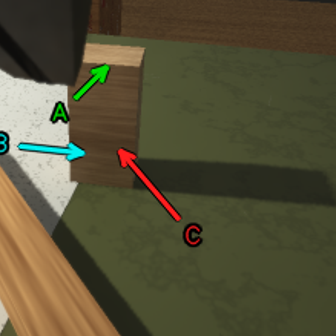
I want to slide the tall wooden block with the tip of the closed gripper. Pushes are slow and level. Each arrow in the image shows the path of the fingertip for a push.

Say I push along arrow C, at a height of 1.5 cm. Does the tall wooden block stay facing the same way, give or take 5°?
No.
